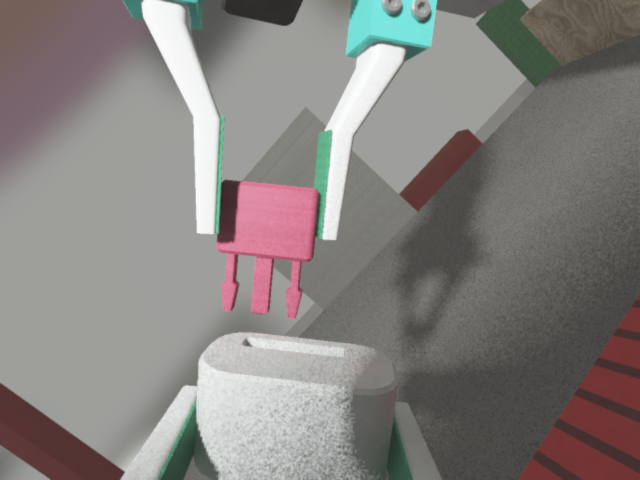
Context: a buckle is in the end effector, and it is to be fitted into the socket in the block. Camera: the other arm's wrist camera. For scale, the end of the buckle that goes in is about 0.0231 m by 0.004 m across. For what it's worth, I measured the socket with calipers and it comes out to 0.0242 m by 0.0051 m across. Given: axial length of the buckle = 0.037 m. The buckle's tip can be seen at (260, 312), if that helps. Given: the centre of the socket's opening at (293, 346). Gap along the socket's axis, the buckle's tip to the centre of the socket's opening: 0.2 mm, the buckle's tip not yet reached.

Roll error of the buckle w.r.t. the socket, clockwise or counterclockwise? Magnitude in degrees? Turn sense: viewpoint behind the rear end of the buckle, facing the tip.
0.1 deg counterclockwise
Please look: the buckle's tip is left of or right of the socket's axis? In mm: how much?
9.4 mm left
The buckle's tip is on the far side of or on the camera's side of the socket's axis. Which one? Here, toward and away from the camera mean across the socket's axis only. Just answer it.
Far side
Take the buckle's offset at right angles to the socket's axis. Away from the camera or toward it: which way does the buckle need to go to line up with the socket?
toward
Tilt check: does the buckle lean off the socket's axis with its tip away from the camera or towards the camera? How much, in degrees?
1.4 deg towards
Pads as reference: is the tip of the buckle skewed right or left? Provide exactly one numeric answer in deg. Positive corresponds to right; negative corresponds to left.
-1.1
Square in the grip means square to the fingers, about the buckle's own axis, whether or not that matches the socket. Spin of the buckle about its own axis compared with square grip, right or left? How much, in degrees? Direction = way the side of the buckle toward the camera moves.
17.9 deg left
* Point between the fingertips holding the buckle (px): (268, 233)
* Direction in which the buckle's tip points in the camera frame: [-0.10, 0.99, 0.12]
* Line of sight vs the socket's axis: 66.2 deg
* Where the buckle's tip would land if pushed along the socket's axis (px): (260, 313)
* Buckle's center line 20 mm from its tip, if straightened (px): (265, 244)
